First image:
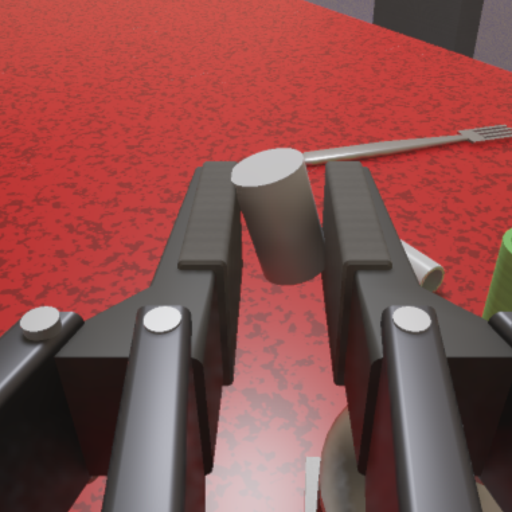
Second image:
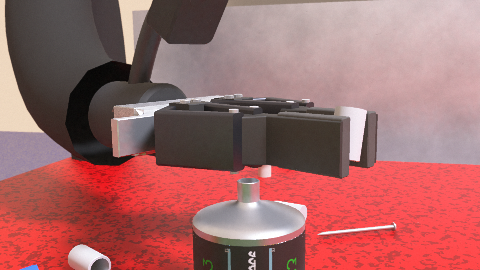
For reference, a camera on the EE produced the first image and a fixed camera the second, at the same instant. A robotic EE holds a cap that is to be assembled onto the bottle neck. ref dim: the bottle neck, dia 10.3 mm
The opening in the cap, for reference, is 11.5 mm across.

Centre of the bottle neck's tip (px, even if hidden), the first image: (478, 417)
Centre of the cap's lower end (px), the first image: (295, 264)
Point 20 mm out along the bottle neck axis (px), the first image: (504, 329)
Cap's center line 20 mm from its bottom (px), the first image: (271, 183)
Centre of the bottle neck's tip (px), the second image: (248, 180)
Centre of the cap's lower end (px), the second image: (343, 159)
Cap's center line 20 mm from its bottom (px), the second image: (349, 117)
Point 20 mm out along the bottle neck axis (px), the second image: (248, 138)
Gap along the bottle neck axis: 0.0089 m
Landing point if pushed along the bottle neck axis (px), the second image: (343, 178)
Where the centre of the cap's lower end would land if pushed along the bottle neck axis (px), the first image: (295, 297)
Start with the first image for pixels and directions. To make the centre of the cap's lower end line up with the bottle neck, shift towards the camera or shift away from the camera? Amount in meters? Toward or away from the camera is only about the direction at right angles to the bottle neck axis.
Towards, 0.0238 m
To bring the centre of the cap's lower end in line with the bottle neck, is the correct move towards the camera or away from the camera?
Towards
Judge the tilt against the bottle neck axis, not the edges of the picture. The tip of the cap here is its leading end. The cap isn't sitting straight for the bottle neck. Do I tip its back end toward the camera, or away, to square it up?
Away
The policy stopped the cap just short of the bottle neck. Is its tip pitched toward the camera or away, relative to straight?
Its tip is pitched away from the camera.
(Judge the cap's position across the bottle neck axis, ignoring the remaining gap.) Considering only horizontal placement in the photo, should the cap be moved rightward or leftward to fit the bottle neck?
It should be moved rightward.
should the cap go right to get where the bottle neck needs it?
yes
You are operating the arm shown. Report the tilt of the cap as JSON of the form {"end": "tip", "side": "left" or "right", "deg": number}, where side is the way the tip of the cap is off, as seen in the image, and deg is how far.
{"end": "tip", "side": "right", "deg": 14}
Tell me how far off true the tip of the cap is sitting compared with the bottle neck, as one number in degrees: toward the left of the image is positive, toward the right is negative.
-14°
